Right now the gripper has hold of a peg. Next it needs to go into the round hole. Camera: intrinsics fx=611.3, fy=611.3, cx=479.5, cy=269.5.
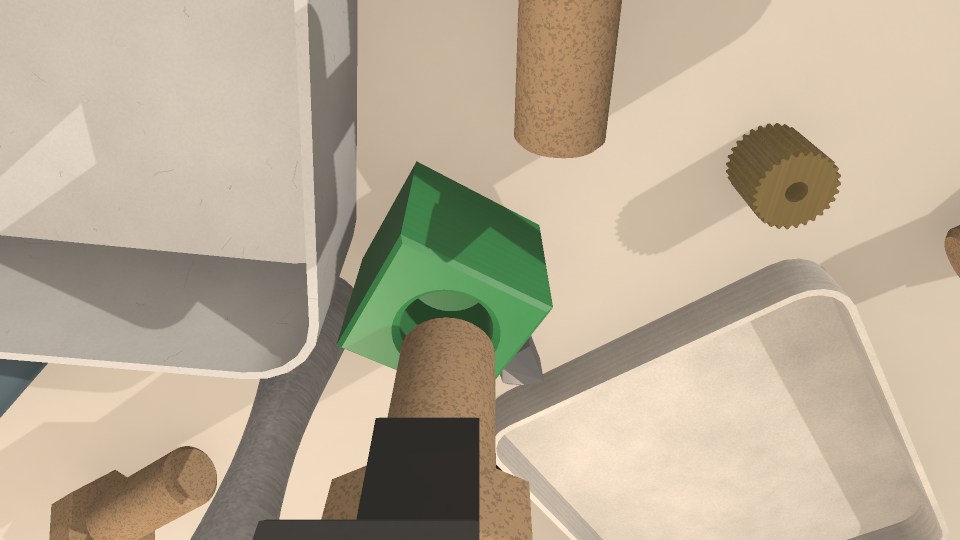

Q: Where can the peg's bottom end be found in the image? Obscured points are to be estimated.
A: [448, 350]

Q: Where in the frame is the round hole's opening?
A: [446, 334]

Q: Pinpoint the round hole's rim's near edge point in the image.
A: [448, 296]

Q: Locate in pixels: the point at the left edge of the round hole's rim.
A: [398, 331]

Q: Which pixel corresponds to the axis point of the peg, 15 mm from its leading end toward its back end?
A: [444, 389]

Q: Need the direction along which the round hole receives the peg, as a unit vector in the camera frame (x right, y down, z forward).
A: [0.00, -0.55, 0.84]

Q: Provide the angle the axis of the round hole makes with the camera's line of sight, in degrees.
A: 39

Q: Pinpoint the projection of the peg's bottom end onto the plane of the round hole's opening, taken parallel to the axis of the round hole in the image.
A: [449, 334]

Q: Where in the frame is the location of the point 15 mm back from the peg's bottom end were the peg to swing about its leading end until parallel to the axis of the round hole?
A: [445, 390]

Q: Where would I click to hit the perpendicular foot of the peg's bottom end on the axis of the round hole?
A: [444, 350]

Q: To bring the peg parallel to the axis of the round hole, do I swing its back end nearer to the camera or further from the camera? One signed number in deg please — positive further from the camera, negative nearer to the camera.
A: 1

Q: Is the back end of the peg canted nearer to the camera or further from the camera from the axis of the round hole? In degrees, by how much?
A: 1° nearer

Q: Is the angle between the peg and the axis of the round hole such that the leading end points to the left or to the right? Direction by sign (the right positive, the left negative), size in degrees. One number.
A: 1
